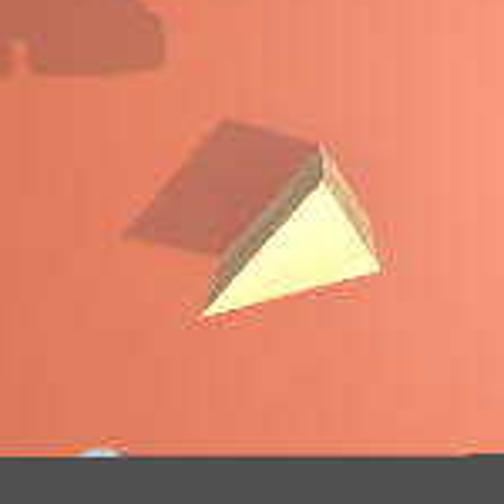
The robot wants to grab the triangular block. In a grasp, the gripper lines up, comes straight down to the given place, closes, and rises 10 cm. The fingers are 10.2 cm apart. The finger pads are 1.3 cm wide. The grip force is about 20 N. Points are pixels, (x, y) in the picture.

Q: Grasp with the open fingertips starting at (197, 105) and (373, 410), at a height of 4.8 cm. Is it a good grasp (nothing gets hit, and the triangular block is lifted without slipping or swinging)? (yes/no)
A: no
